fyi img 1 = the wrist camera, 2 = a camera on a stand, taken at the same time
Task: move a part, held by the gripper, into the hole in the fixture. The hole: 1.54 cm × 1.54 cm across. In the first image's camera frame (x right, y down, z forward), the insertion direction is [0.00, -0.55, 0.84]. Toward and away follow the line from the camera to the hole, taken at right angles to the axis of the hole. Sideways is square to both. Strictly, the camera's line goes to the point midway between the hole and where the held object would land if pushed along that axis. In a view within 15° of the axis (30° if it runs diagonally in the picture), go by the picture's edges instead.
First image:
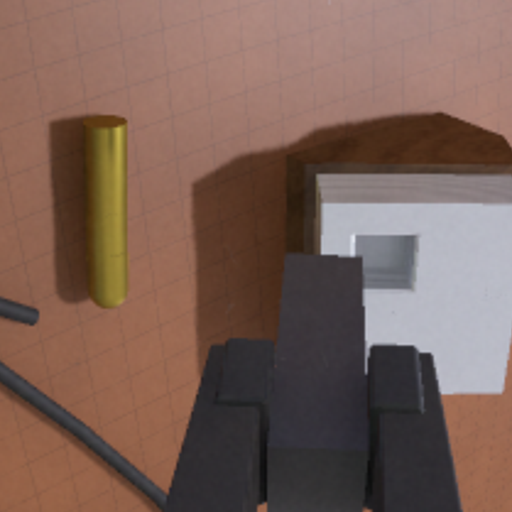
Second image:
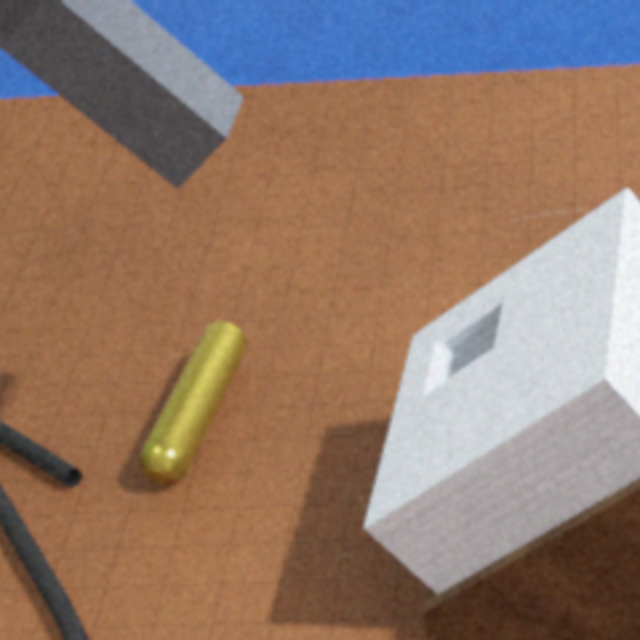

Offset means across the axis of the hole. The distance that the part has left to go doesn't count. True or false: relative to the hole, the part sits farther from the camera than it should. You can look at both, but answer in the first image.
False
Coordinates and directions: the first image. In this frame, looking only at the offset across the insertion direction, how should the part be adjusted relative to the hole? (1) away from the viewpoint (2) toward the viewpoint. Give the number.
1
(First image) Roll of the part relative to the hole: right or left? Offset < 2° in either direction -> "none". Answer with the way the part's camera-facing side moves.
none
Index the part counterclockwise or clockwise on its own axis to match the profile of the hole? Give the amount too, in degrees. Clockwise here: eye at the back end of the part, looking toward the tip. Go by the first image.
0.0°
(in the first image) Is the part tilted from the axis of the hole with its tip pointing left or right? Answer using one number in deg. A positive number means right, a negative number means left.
5.7
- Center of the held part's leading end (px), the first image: (322, 287)
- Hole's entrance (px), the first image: (384, 264)
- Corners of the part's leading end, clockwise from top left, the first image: (285, 253), (362, 256), (358, 321), (284, 318)
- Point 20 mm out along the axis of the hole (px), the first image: (395, 303)
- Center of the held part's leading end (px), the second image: (210, 143)
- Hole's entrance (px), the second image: (464, 344)
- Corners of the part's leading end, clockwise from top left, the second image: (243, 96), (227, 138), (177, 189), (195, 147)
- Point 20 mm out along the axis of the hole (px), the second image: (388, 267)
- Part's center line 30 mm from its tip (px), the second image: (71, 28)
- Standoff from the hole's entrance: 51 mm
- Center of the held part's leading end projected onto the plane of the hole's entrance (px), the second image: (401, 332)
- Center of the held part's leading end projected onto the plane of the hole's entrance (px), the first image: (305, 185)
